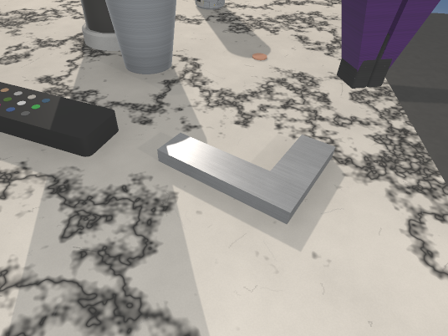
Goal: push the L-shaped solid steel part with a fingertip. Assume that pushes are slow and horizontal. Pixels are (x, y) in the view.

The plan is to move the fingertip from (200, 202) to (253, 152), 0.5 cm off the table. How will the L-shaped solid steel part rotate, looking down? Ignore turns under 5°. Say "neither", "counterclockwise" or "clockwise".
clockwise
